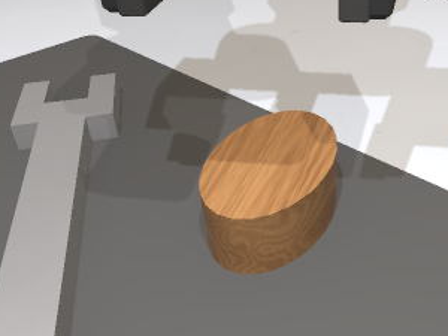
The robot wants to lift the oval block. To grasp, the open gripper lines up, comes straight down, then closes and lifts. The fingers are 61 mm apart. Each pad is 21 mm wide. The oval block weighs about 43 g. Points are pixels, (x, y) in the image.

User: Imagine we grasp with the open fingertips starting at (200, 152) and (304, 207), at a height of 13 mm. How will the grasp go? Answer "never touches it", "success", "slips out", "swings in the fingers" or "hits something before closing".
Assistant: hits something before closing
